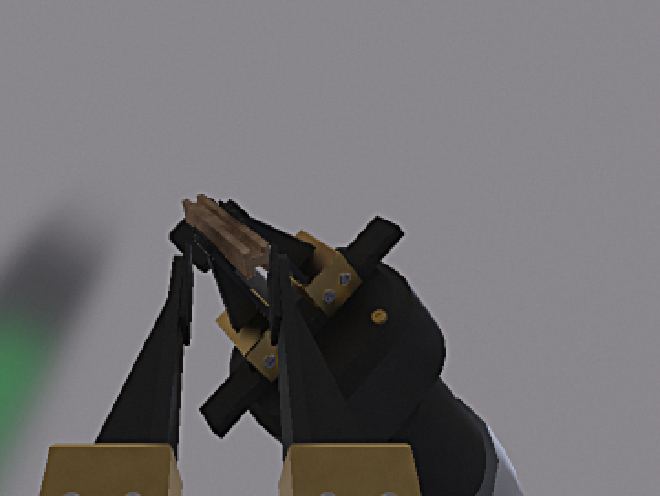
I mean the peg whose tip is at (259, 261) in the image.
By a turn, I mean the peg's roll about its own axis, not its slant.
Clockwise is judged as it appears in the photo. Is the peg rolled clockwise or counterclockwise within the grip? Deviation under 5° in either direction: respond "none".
clockwise
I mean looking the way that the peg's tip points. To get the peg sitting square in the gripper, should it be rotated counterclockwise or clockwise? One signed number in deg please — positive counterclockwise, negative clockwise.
-27
